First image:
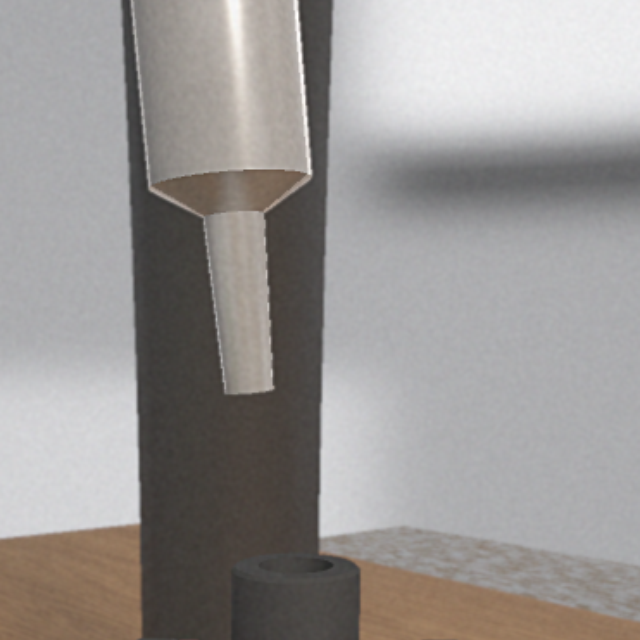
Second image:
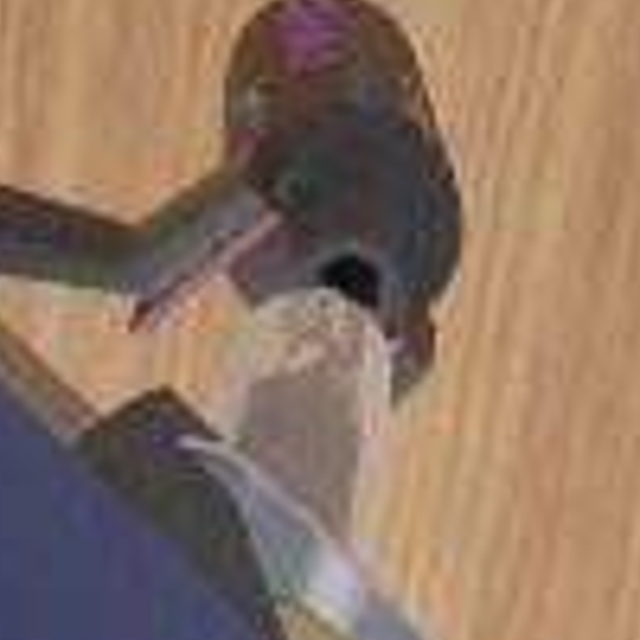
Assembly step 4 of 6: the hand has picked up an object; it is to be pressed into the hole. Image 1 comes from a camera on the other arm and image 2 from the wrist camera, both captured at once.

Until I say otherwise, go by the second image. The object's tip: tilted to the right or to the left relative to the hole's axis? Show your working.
Tip at (325, 307)
50 mm back along its center line: (286, 478)
If it were straight, that would be at (342, 495)
The difference has a component of 54.4 px to the left
At about 11.86 px/mm, that's 54.4 / 11.86 = 4.6 mm
Its back end leans asin(4.6 / 50) = 5° that way, so its tip points to the right
So: Right
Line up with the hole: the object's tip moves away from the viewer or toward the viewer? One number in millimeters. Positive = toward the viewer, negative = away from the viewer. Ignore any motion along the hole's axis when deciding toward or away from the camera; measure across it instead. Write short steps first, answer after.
The second image: tip at (325, 307), hole at (348, 287)
The first image: tip at (249, 391), hole at (295, 565)
Let g be the gap along the axis, d the offset away from the second image's camera, and s the offset to the right in the second image
s ≈ -2.8 mm
In the second image it looks 1.8 mm out along the axis: 0.31 g + 0.95 d + 0.02 s = 1.8
In the first image it looks 16.7 mm out along the axis: 0.98 g - 0.12 d + 0.17 s = 16.7
Solving: g = 17.1 mm, d = -3.6 mm
So: -3.6
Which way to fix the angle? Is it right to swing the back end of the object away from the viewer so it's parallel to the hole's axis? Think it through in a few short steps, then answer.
Tip at (325, 307)
50 mm back along its center line: (286, 478)
If it were straight, that would be at (342, 495)
The difference has a component of 22.1 px toward the viewer
At about 10.91 px/mm, that's 22.1 / 10.91 = 2.0 mm
Its back end leans asin(2.0 / 50) = 2° that way, so its tip points away from the viewer
So: Yes
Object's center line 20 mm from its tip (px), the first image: (230, 184)
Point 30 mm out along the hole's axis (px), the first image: (296, 259)
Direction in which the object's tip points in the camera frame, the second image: [0.02, -0.34, 0.94]
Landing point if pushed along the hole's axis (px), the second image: (320, 259)
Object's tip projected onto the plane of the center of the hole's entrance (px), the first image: (248, 565)
